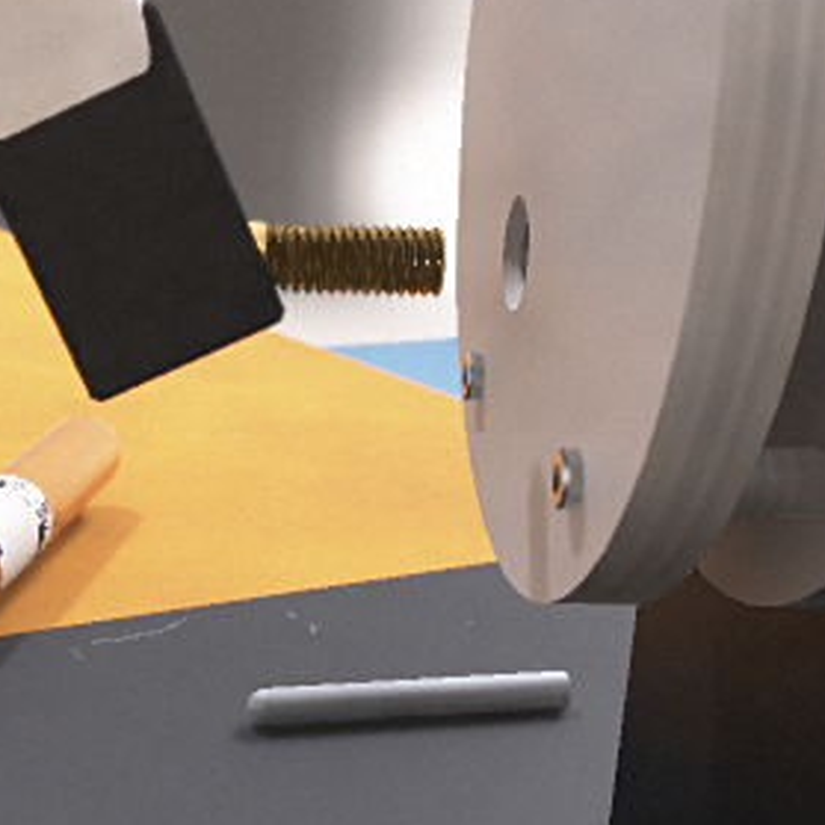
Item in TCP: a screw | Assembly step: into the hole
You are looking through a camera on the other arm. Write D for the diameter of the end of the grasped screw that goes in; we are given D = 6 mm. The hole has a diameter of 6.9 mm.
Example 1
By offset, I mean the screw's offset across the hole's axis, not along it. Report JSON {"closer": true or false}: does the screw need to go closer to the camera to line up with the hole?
{"closer": false}
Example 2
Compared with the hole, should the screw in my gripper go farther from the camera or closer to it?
It should go farther from the camera.
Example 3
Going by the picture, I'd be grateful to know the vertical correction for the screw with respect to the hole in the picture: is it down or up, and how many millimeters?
Up, 0.8 mm
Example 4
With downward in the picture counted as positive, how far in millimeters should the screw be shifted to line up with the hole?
-0.8 mm
